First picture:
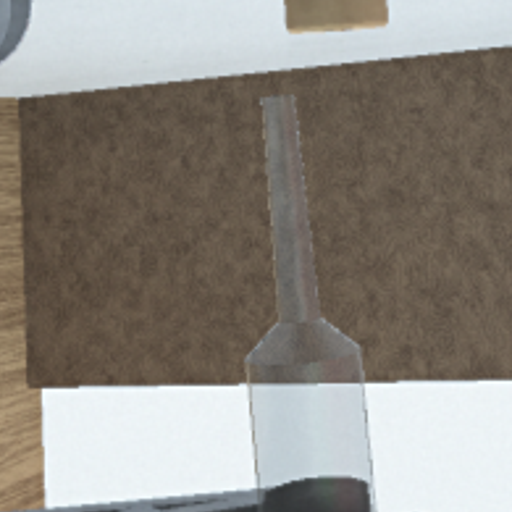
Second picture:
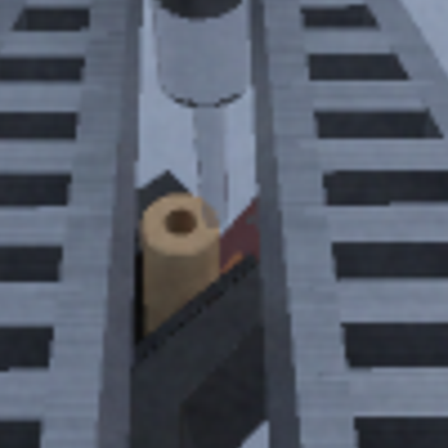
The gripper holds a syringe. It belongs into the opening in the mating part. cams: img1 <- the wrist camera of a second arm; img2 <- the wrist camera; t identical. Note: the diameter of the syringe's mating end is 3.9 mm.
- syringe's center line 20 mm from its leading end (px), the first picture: (299, 315)
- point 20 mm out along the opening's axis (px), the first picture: (353, 247)
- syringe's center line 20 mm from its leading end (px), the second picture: (207, 95)
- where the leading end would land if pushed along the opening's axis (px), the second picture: (215, 250)
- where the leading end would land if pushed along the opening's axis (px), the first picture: (273, 34)
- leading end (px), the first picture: (277, 96)
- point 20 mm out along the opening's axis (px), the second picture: (178, 105)
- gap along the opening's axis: 0.57 cm
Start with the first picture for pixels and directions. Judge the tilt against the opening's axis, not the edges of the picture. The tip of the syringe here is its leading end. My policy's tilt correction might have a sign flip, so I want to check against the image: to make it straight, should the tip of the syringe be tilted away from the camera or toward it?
The tip should be tilted toward the camera.
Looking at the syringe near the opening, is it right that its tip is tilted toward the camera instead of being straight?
No
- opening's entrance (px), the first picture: (337, 30)
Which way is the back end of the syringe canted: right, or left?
It's canted right.
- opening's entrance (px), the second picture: (180, 222)
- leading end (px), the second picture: (215, 218)
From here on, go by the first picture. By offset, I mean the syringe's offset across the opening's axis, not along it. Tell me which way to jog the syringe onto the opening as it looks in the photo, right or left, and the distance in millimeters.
Right, 6.1 millimeters
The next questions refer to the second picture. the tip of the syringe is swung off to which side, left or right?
right
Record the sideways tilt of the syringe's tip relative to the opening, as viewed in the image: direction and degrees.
Right, 2.8°
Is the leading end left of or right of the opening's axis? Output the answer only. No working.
right
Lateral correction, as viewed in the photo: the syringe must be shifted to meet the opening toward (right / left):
Left
